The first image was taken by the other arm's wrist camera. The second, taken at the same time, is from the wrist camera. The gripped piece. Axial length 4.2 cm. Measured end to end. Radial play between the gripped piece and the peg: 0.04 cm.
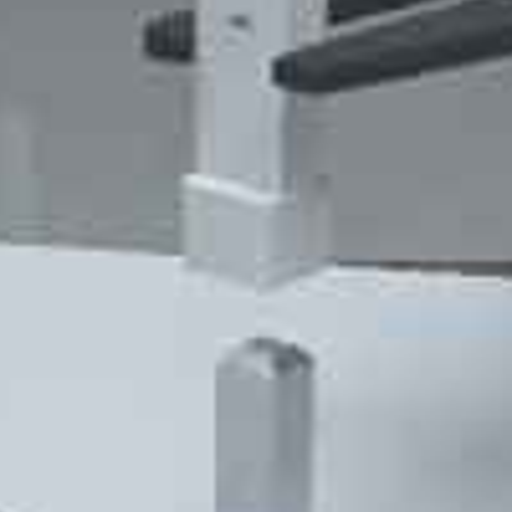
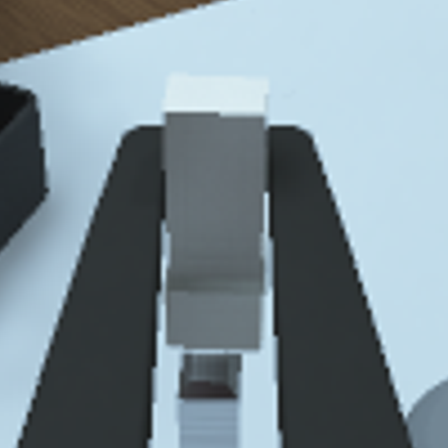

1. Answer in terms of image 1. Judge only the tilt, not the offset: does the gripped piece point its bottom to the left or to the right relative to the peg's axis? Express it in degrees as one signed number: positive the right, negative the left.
0
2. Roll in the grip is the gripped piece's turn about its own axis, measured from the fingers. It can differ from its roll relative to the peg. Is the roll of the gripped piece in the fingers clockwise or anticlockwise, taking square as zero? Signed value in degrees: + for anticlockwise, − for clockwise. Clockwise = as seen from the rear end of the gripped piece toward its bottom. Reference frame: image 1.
-4
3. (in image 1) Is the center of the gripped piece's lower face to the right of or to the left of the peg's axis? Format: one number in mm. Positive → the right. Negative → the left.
-1.5
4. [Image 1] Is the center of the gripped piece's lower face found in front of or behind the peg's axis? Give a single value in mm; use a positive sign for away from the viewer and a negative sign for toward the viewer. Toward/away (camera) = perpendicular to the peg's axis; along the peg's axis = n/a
0.0
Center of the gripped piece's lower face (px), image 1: [257, 268]
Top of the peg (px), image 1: [266, 345]
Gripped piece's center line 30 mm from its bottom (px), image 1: [261, 39]
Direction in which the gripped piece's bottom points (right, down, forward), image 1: [-0.07, 0.87, 0.48]
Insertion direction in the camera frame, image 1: [-0.07, 0.87, 0.48]
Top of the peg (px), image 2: [210, 367]
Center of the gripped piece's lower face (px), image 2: [217, 314]
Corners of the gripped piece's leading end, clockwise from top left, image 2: [175, 278], [266, 282], [262, 353], [165, 348]
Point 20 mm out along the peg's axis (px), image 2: [209, 276]
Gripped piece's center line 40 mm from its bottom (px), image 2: [216, 104]
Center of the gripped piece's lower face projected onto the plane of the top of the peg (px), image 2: [217, 363]
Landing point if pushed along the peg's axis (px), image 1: [256, 345]
